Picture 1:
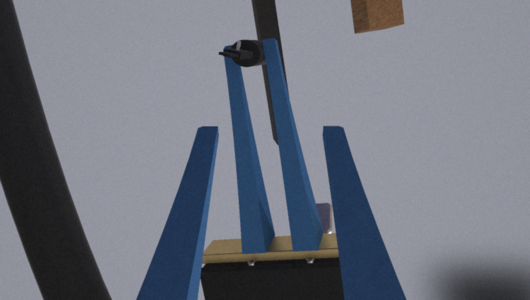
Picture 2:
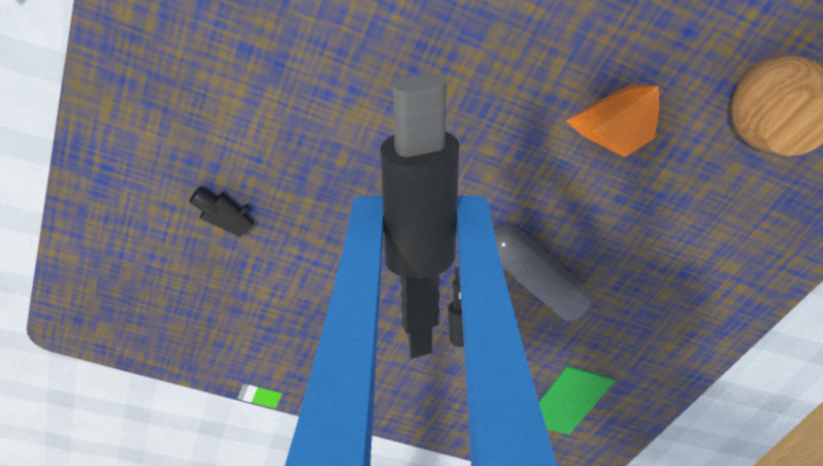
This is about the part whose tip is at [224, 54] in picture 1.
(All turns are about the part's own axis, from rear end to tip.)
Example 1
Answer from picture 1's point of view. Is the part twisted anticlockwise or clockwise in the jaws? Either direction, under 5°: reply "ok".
clockwise

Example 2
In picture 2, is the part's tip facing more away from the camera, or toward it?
away
